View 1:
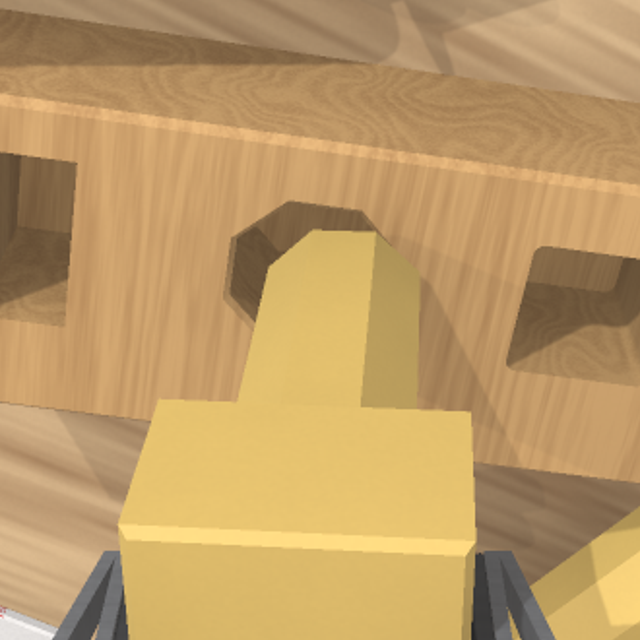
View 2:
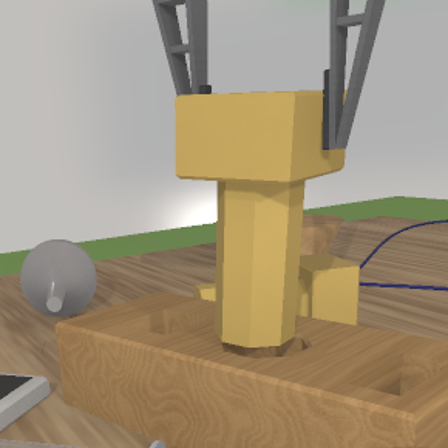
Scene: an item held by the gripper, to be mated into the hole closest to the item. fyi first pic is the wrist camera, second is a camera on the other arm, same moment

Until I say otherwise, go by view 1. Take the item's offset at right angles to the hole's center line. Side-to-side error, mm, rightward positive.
4.9 mm

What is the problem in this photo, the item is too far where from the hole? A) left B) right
B

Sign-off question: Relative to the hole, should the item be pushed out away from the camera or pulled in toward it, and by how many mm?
In toward the camera, 1.6 mm

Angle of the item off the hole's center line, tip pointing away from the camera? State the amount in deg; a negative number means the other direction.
0

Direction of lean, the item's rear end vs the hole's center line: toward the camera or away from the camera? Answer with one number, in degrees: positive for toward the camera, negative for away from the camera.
0
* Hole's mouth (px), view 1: (312, 280)
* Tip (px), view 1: (344, 296)
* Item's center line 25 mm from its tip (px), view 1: (331, 397)
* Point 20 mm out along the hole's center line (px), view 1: (308, 358)
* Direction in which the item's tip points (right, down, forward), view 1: [0.06, -0.41, 0.91]
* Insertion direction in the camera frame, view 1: [0.00, -0.42, 0.91]
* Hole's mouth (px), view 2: (265, 343)
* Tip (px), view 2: (253, 333)
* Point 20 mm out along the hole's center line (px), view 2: (264, 279)
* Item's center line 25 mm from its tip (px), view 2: (257, 255)
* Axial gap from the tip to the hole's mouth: 1.9 mm
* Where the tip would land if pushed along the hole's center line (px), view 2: (254, 339)
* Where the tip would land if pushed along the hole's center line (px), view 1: (344, 289)
